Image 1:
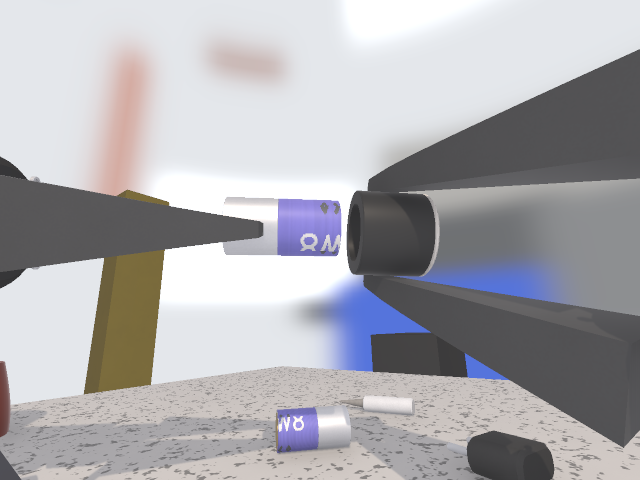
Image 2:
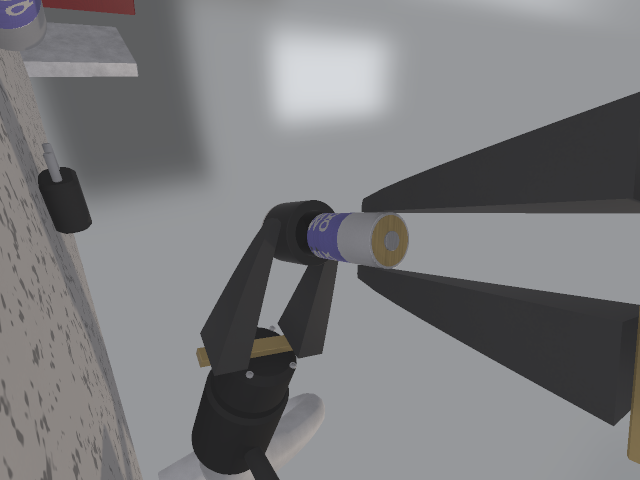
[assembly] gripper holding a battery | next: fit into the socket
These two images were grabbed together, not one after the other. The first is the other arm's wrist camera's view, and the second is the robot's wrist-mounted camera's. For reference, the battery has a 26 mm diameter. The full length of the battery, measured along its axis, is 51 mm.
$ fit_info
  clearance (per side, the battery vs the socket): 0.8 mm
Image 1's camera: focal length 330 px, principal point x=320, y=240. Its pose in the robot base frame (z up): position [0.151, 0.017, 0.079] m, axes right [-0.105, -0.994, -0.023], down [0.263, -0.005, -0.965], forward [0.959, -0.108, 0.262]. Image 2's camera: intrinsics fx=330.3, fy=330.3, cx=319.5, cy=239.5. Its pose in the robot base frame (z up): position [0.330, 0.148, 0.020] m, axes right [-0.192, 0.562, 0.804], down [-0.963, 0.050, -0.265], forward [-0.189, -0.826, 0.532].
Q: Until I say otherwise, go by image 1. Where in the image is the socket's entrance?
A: x=354, y=232
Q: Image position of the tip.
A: x=337, y=228
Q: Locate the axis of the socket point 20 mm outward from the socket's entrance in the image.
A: x=311, y=230
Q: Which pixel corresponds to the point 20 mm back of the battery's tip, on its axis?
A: x=293, y=227
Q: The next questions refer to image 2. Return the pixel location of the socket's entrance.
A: x=315, y=233
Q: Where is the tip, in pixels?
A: x=325, y=235
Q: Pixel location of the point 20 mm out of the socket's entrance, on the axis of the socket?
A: x=336, y=234
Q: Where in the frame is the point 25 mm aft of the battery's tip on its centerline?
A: x=354, y=237
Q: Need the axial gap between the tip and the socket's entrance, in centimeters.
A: 0.8
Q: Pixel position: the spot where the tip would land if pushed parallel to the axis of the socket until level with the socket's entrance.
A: x=317, y=235
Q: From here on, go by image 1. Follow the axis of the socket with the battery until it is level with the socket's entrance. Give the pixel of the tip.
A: x=354, y=229
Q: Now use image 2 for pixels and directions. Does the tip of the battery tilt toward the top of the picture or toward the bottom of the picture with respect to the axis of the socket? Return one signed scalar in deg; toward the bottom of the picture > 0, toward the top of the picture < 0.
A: -1
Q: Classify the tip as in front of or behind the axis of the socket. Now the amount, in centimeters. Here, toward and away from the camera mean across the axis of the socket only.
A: 0.2 cm behind
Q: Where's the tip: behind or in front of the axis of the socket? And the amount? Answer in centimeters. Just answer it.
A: 0.2 cm behind
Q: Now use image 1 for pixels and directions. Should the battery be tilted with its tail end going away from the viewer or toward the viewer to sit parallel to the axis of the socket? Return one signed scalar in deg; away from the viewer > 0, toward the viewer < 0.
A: +1
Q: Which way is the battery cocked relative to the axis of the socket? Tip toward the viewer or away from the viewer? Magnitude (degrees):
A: 1° away
